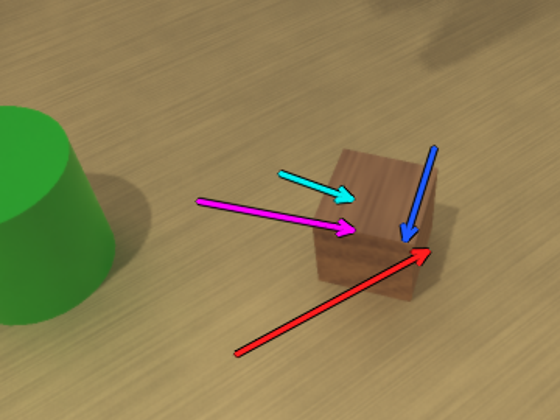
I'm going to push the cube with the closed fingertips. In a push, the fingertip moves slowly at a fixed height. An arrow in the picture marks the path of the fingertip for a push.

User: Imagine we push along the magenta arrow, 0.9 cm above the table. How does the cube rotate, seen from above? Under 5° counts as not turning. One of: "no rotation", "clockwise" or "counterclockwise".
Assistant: no rotation
